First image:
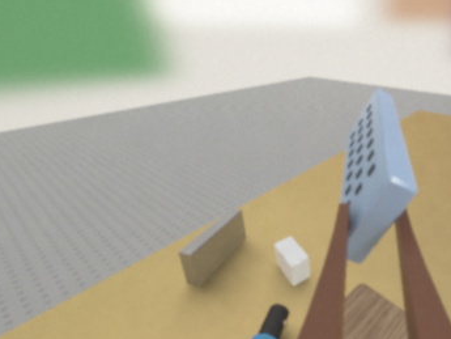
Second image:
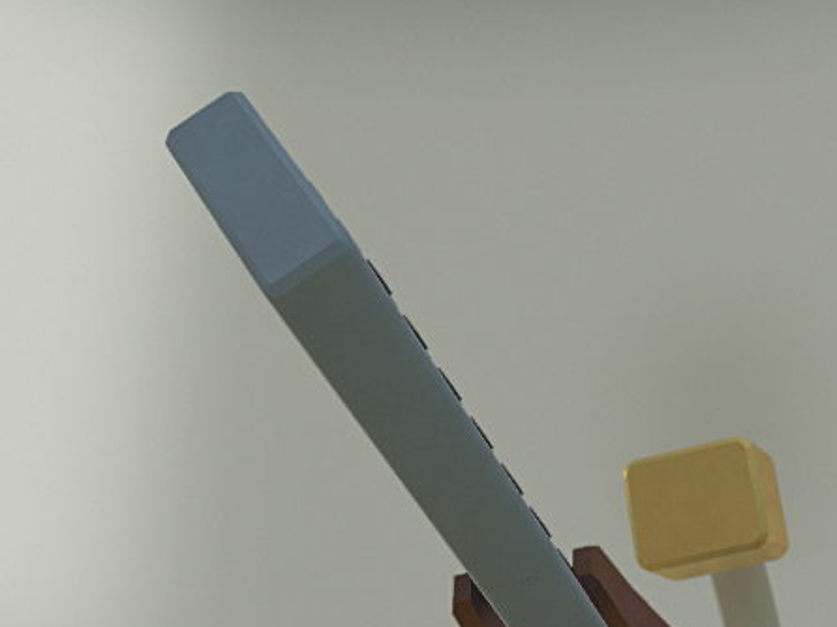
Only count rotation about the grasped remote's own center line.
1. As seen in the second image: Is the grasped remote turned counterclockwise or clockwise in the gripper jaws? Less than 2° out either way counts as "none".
counterclockwise
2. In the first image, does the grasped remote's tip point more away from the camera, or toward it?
away
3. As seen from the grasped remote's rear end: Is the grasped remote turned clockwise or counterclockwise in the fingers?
clockwise
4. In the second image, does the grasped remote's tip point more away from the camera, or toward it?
toward
